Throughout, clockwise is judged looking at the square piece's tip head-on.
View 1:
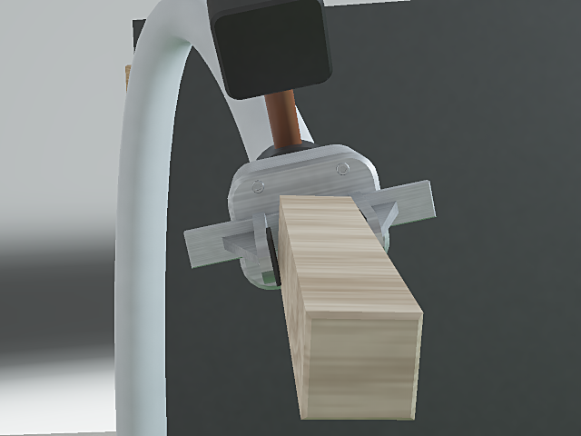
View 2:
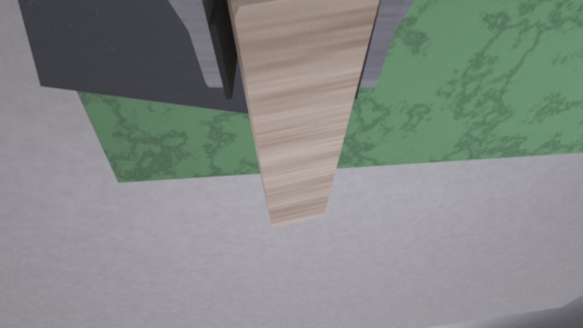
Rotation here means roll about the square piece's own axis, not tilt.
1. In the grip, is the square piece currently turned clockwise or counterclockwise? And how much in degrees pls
Clockwise, 14°
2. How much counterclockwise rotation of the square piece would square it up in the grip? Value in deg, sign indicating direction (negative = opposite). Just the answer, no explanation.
14
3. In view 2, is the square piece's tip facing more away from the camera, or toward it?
Away
